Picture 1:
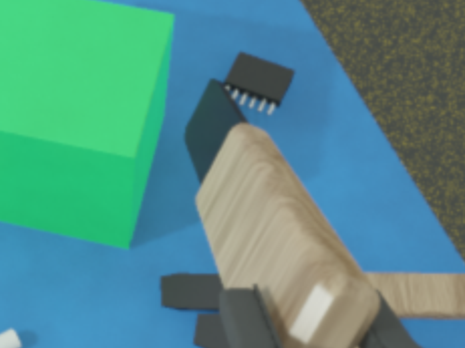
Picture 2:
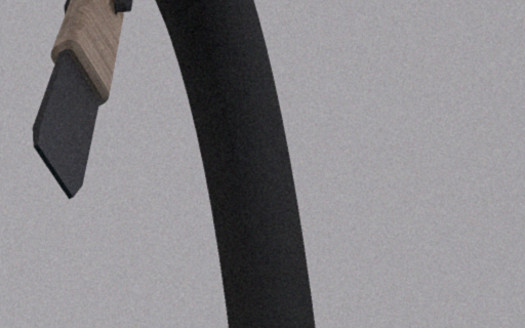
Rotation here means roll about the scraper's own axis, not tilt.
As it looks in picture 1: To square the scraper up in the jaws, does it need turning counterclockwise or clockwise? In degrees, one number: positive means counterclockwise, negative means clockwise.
24.9

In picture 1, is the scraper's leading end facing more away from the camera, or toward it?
away

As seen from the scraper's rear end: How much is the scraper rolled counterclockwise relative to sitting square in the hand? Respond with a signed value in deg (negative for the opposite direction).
-24.9

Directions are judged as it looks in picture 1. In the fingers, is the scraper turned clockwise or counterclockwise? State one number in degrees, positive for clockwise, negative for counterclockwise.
24.9

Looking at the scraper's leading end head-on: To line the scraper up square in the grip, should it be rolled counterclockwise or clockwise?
clockwise
